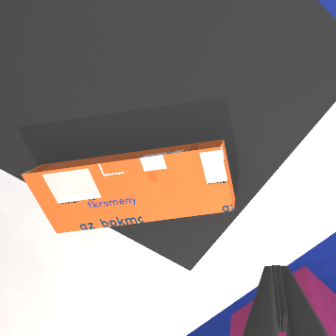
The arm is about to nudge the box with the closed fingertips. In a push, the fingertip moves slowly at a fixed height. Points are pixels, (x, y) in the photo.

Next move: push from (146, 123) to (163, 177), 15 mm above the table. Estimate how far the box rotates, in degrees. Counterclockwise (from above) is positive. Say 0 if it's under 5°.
-17
